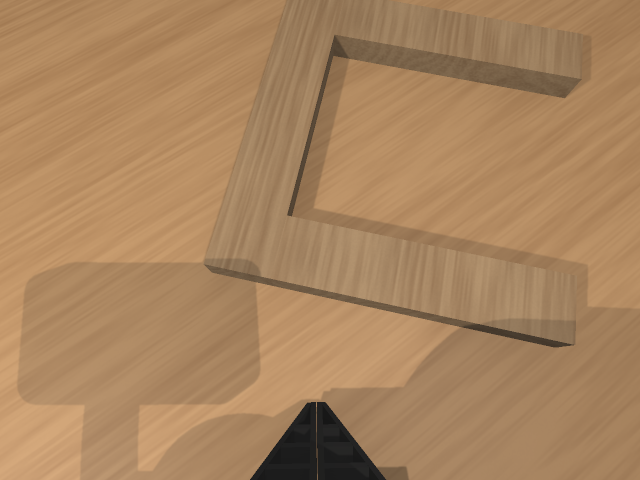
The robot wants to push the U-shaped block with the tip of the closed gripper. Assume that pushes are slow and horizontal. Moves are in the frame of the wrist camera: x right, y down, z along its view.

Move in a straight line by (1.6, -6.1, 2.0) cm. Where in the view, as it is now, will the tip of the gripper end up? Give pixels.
(355, 244)

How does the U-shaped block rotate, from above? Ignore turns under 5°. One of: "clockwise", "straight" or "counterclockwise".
straight
